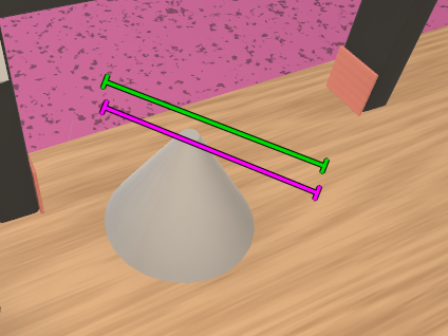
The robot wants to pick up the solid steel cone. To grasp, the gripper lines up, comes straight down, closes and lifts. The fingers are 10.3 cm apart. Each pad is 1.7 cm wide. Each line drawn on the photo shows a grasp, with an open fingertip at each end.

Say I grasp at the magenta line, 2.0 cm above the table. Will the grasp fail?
Yes.
